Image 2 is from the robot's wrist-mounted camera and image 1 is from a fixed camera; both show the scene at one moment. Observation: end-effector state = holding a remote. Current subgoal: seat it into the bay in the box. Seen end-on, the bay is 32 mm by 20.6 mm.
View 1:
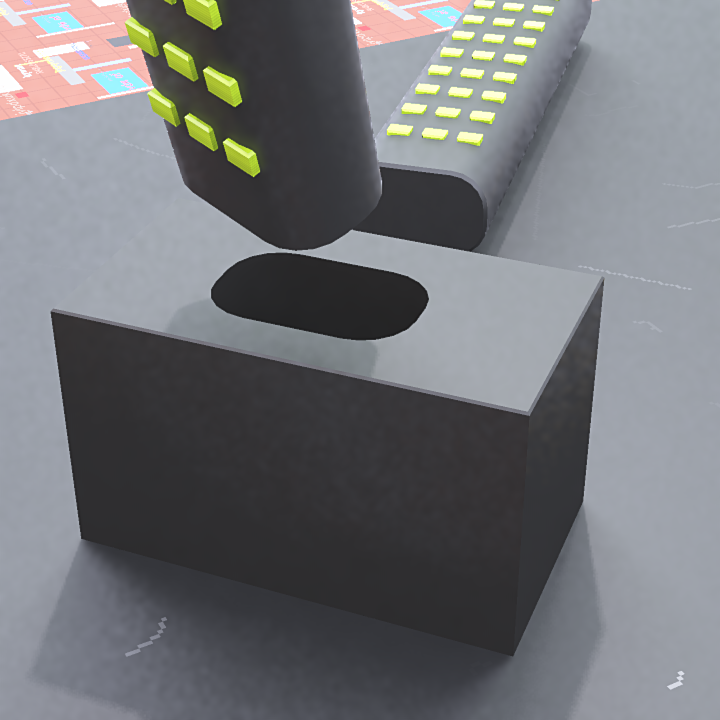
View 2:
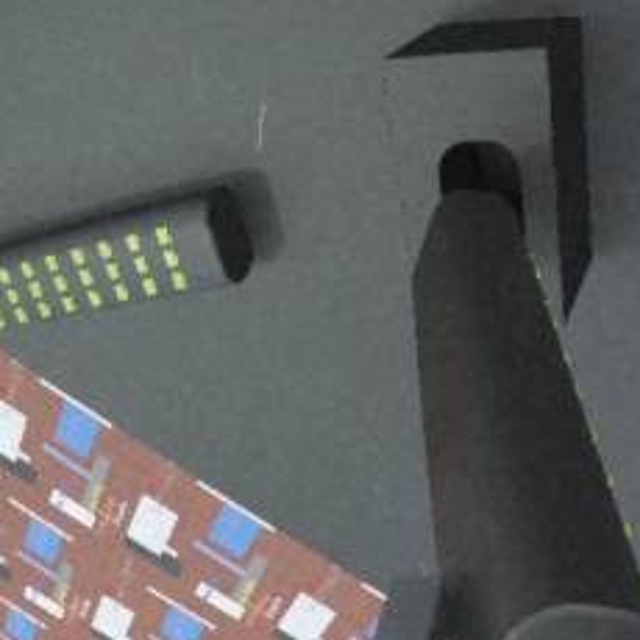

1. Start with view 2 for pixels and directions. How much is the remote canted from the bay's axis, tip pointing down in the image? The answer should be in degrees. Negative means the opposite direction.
0
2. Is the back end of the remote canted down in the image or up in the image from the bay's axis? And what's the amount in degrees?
0°
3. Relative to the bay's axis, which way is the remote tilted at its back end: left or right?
Right
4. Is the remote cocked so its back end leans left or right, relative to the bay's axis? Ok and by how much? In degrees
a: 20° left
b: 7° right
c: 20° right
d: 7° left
c
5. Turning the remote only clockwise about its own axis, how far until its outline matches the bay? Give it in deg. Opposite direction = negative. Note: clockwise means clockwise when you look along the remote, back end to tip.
-24
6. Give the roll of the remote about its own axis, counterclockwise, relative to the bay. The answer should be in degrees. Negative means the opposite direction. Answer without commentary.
-24
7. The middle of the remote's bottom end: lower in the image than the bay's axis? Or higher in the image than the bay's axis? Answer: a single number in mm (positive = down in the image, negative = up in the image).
+5.8
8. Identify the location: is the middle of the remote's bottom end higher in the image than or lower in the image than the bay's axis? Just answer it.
Lower
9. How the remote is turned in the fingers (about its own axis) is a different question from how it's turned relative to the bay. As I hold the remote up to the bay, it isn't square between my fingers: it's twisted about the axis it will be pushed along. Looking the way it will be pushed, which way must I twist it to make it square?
Counterclockwise
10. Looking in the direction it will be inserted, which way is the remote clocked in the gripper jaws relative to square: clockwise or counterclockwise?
Clockwise
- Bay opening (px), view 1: [319, 294]
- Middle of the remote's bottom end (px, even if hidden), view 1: [280, 180]
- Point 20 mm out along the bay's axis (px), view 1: [316, 171]
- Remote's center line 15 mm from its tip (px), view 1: [261, 101]
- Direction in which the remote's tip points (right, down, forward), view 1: [0.13, 0.62, 0.77]
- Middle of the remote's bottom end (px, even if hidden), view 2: [463, 252]
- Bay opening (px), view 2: [481, 201]
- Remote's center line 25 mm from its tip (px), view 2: [472, 297]
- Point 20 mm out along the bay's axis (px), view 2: [458, 233]
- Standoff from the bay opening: 17.4 mm
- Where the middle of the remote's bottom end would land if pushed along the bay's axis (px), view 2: [482, 223]
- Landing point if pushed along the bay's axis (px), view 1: [284, 286]
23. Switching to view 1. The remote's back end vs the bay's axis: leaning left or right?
Left
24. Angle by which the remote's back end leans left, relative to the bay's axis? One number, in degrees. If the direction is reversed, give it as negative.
+8
